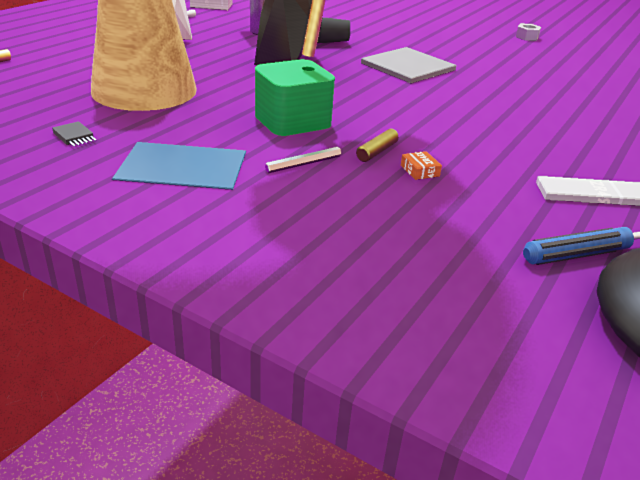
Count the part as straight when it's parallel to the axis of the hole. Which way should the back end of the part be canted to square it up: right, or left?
It should be canted left.

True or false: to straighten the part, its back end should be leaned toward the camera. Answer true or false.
true

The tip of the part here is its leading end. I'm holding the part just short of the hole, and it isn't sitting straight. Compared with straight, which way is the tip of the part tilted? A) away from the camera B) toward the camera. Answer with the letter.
B
